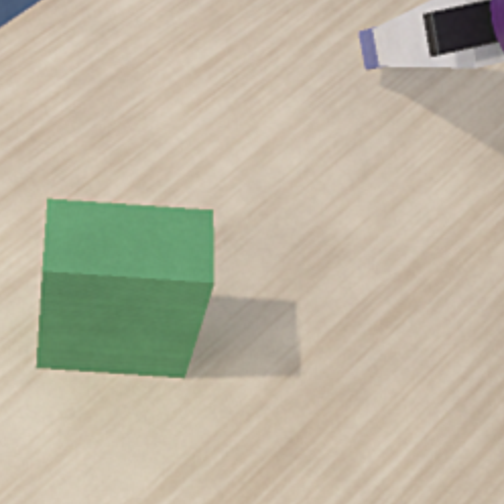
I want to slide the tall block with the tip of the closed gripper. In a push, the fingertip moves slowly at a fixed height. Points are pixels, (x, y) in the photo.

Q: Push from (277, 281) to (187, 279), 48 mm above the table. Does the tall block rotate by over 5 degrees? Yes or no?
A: No

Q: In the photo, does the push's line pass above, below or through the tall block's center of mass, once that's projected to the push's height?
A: Through it

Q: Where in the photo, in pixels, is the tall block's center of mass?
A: (119, 293)
